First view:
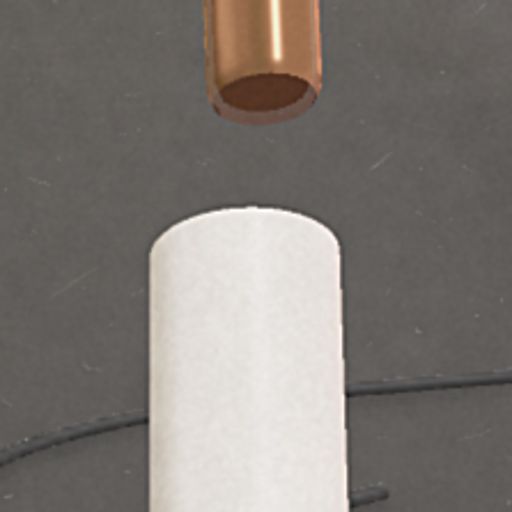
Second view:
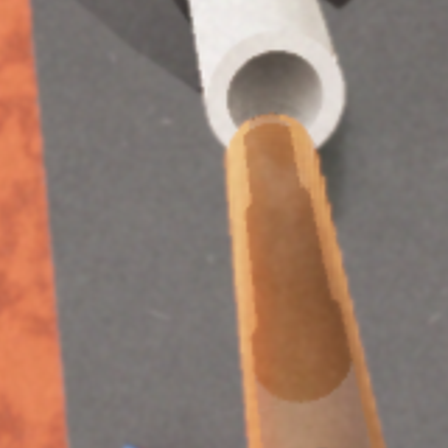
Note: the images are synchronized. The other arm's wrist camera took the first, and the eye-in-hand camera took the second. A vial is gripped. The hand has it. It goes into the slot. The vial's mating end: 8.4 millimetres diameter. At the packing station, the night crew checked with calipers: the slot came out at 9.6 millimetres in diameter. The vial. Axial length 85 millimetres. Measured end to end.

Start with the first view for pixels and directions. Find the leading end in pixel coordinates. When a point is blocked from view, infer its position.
(264, 100)
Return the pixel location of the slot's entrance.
(244, 257)
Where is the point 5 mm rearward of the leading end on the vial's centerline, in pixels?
(261, 35)
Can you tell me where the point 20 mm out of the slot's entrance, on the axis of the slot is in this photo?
(239, 11)
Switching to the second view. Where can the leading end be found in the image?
(270, 155)
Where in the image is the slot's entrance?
(275, 98)
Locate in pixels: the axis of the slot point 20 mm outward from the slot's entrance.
(295, 180)
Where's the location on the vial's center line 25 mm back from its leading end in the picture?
(285, 248)
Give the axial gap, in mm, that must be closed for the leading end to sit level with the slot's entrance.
12 mm
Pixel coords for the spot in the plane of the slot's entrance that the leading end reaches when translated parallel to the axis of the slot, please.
(259, 106)
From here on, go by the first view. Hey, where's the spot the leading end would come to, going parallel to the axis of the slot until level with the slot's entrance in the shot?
(267, 255)
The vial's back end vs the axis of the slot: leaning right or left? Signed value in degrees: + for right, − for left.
-1
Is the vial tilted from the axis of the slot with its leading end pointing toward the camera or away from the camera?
away
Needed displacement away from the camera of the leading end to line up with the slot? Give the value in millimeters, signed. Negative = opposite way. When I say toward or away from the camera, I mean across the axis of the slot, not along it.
0
